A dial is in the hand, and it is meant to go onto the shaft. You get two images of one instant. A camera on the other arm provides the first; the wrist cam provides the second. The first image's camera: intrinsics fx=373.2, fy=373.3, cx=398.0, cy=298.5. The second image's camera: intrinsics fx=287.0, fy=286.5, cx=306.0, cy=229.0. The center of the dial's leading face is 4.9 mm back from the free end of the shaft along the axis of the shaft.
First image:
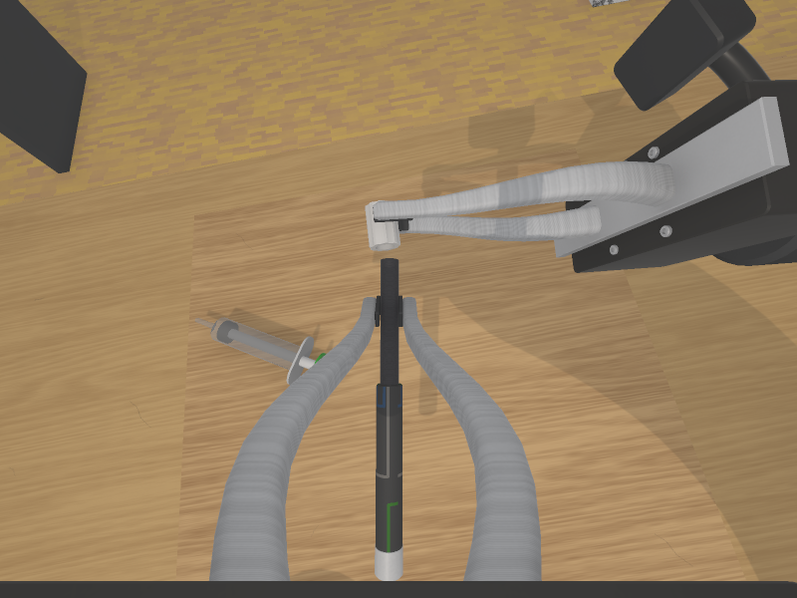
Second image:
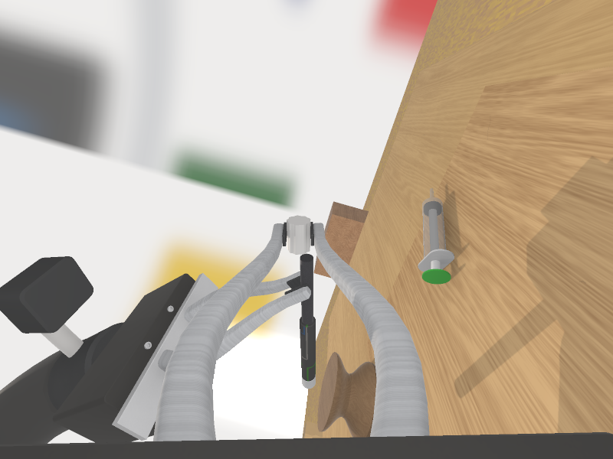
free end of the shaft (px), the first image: [389, 260]
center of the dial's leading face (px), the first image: [385, 247]
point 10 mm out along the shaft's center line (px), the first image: [389, 238]
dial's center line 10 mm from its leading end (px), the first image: [382, 225]
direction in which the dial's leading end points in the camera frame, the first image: [0.12, 0.99, -0.12]
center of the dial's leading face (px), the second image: [298, 249]
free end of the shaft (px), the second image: [306, 257]
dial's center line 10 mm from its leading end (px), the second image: [298, 234]
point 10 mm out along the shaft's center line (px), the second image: [306, 244]
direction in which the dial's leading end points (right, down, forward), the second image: [-0.01, 0.90, 0.43]
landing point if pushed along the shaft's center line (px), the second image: [298, 255]
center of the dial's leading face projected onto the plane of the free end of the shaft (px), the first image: [385, 257]
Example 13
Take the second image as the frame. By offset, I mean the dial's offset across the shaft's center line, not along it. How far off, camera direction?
2.4 mm too far from the camera.
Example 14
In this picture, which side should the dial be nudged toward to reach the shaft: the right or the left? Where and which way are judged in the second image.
It should be nudged toward the right.
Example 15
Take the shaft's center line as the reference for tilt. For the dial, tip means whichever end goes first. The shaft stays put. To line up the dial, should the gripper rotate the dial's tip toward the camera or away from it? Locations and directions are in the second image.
Rotate the tip 6.6° away from the camera.
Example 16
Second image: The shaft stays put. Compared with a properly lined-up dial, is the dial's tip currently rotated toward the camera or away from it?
The tip is rotated 6.6° toward the camera.
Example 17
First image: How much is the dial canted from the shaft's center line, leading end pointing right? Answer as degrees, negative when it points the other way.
6.7
